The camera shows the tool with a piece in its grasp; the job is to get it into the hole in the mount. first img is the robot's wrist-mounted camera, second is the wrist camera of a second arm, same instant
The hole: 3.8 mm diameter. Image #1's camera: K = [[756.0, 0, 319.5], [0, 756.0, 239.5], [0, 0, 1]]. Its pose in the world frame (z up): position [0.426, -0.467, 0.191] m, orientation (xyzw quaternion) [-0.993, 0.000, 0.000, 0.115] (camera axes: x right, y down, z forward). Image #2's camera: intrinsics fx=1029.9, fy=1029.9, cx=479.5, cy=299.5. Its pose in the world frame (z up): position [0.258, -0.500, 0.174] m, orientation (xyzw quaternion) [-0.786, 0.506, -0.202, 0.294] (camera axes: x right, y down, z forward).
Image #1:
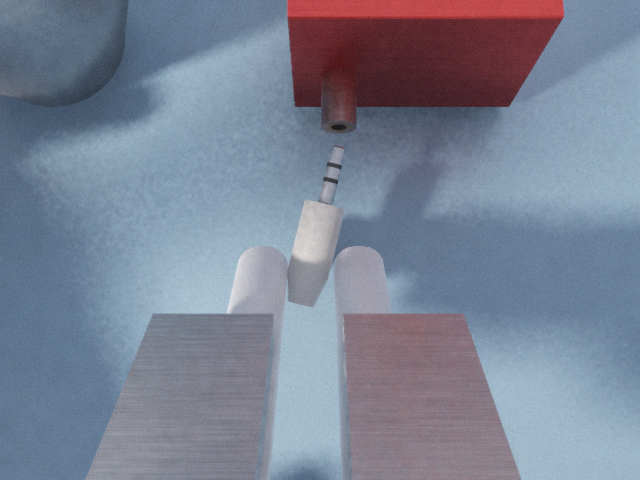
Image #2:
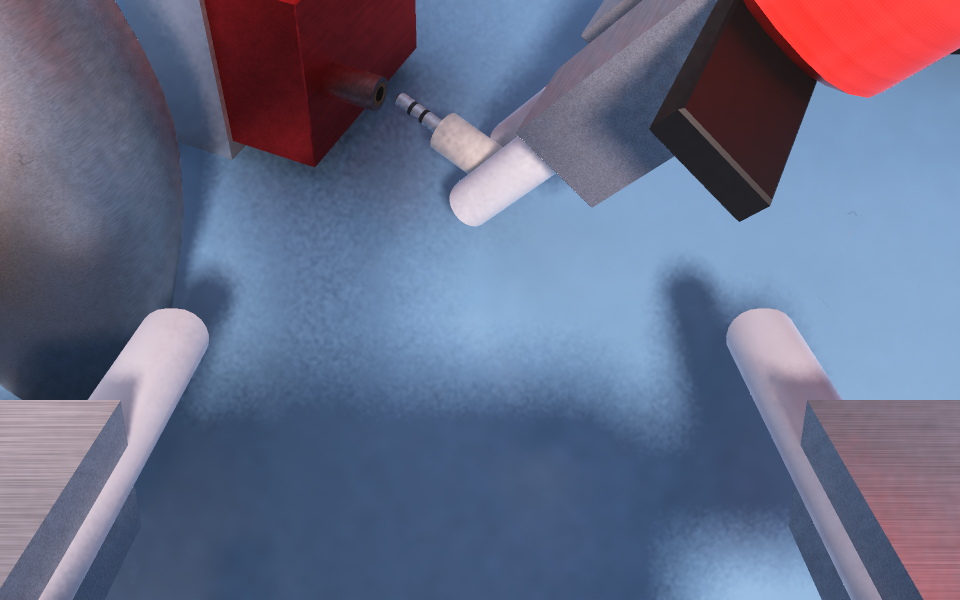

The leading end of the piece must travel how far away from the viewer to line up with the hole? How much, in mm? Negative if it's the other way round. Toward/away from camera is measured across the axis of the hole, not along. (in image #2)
0
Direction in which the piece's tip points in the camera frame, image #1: [0.24, -0.97, 0.03]
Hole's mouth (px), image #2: (379,94)
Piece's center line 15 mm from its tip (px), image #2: (447,133)
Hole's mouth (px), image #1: (338,127)
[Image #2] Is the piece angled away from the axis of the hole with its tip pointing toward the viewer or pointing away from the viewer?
Away
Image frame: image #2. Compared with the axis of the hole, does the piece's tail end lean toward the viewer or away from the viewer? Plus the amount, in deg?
3 degrees toward
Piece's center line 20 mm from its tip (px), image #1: (318,230)
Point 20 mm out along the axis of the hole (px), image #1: (339,209)
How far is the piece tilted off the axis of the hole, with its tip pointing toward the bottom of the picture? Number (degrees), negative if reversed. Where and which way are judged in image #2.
-18
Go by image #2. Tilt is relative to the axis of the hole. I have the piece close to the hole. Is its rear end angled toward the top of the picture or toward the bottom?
Bottom
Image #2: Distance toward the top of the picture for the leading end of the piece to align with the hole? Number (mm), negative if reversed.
0
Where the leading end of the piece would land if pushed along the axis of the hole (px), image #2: (379,92)
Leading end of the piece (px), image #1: (338,146)
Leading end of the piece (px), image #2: (398,97)
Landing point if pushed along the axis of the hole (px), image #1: (338,126)
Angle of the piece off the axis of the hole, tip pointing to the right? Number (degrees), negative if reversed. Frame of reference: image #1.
14
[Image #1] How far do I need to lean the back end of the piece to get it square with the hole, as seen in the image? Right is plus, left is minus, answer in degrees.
14°
